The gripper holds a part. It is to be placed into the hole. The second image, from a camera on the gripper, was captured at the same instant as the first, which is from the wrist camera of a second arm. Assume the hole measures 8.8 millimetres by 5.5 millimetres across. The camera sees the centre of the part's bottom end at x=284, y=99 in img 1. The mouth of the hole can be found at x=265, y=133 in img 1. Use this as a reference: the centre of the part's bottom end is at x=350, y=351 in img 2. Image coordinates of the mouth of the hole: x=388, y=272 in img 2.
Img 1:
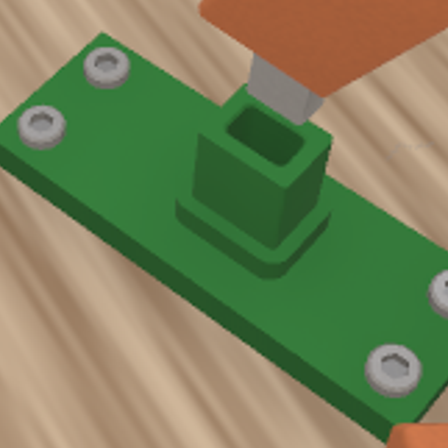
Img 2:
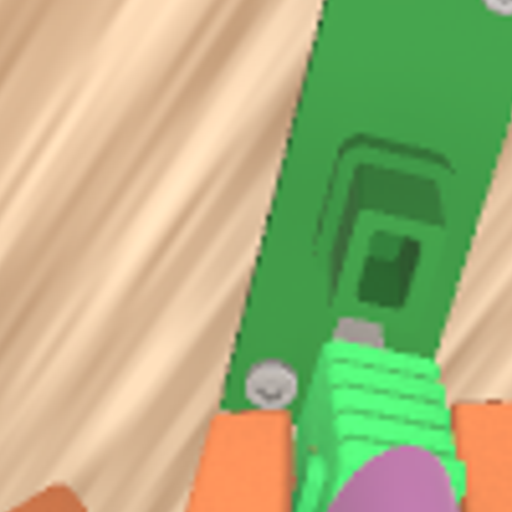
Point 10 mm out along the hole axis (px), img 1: x=274, y=81
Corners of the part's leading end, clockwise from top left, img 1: x=244, y=91, x=268, y=70, x=324, y=106, x=300, y=128
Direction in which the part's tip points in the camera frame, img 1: [0.00, 0.60, 0.80]
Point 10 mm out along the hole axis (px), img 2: x=392, y=314
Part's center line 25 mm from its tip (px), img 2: x=374, y=496
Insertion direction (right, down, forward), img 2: [-0.05, -0.36, 0.93]
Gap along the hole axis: 13.1 mm
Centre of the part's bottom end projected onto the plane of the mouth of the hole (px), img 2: x=348, y=292
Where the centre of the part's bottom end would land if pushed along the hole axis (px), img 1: x=271, y=167

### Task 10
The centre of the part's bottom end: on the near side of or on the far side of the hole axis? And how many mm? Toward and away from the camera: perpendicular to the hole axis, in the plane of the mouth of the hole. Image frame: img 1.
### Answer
Near side, 4.9 mm

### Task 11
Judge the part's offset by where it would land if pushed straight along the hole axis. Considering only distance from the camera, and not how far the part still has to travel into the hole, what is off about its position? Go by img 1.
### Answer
It is too close to the camera

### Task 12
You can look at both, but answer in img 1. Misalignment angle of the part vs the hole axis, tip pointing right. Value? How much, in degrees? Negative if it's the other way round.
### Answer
-2
